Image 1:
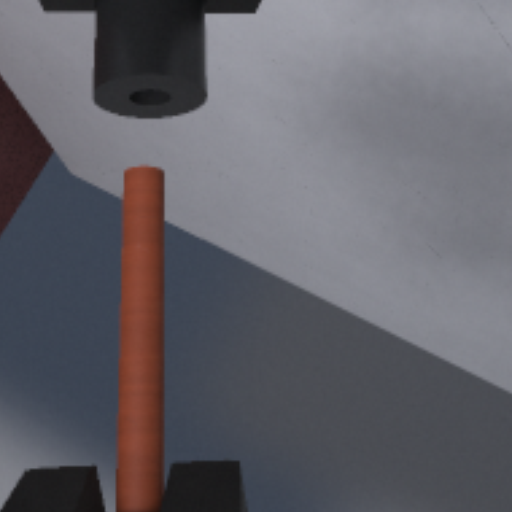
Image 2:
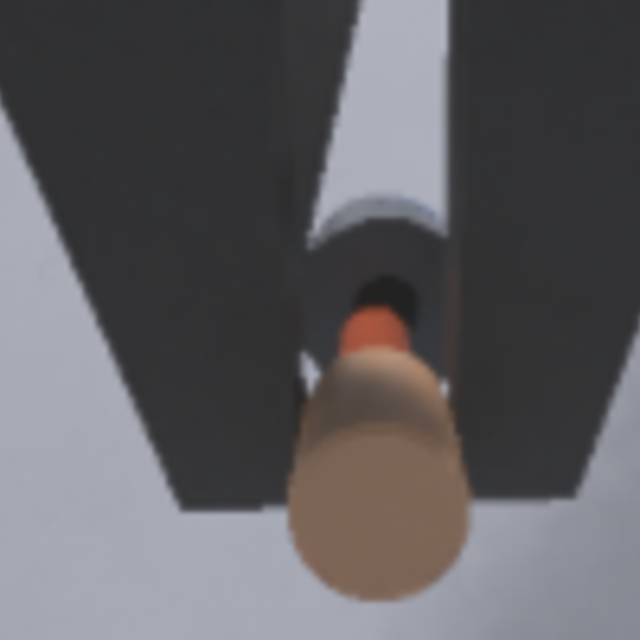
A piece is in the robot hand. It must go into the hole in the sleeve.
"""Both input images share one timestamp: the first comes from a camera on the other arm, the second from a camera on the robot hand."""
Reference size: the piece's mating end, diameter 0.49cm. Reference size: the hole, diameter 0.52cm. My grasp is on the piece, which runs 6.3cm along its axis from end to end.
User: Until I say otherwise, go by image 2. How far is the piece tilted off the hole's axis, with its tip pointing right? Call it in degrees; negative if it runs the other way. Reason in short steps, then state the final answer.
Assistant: Tip at (374, 341)
50 mm back along its center line: (378, 464)
If it were straight, that would be at (378, 465)
The difference has a component of 0.0 px right
At about 19.67 px/mm, that's 0.0 / 19.67 = 0.0 mm
Its rear end leans asin(0.0 / 50) = 0° that way
Final answer: 0
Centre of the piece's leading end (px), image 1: (144, 172)
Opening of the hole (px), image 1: (150, 97)
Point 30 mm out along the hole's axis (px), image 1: (147, 358)
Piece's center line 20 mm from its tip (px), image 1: (141, 350)
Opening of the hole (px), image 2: (387, 308)
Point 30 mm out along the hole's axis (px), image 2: (391, 360)
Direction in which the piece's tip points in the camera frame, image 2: [-0.07, -0.12, 0.99]
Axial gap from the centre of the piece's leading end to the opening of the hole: 9.0 mm
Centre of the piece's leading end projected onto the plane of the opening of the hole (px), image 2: (374, 327)
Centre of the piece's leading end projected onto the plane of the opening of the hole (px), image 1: (144, 102)
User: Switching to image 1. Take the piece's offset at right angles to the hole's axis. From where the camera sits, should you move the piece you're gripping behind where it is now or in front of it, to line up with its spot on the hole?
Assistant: In front
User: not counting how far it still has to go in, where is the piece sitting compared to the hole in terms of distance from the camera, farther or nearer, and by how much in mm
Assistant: farther, 1.6 mm
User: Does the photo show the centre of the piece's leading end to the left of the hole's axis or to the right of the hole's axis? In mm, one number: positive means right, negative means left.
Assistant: -0.6
